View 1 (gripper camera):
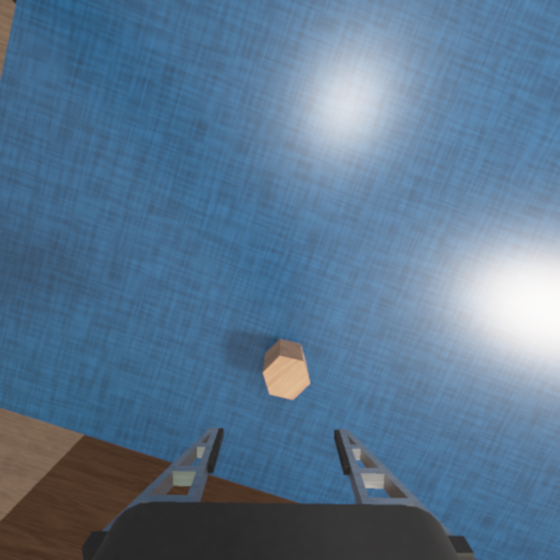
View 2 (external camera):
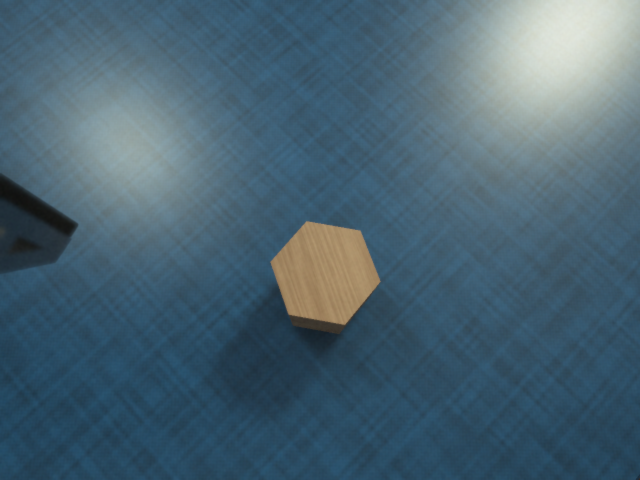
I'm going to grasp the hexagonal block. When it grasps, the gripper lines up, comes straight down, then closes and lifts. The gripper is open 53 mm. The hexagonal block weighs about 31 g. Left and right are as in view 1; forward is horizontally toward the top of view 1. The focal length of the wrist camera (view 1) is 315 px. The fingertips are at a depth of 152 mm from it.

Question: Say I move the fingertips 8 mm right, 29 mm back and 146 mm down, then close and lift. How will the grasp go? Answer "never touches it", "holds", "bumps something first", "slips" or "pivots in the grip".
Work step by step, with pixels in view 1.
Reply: Open fingertips: [260, 364] and [316, 365]
Their height above the table: 18 mm
Way in: clear.
The fingers overlap it by 26 mm from their tips.
Width at the pads: 39 mm
Once gripped, the pads press on it about 15° from head-on.
Weight: about 31 g
Center of mass: [286, 367], 1 mm horizontally from the middle of where it's gripped
The pads can hold that.
Answer: holds
